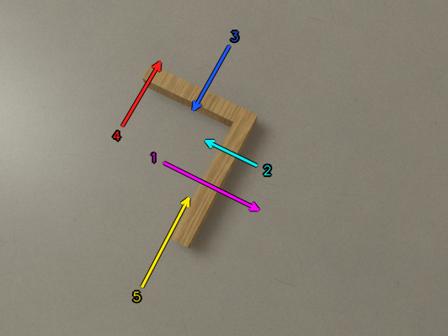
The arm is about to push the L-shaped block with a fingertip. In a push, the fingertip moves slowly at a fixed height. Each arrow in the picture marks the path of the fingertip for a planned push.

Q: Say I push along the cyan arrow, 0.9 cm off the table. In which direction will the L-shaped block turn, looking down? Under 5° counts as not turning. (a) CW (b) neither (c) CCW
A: b
